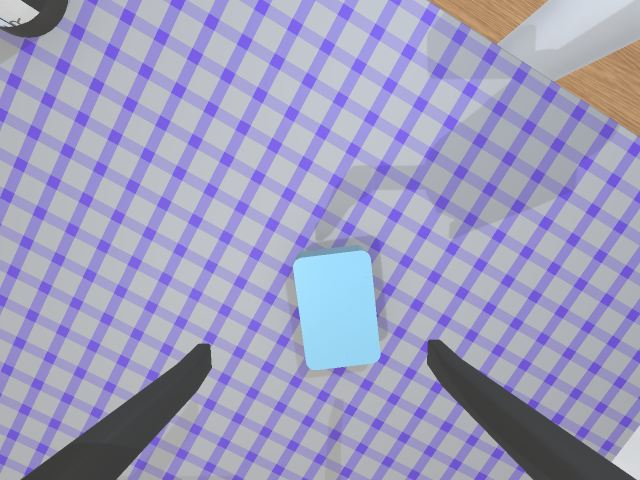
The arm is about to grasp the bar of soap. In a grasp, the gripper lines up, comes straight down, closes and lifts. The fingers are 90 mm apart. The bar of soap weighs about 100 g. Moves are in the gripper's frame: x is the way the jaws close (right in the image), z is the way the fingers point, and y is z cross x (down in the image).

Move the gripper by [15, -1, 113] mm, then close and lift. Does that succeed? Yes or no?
Yes
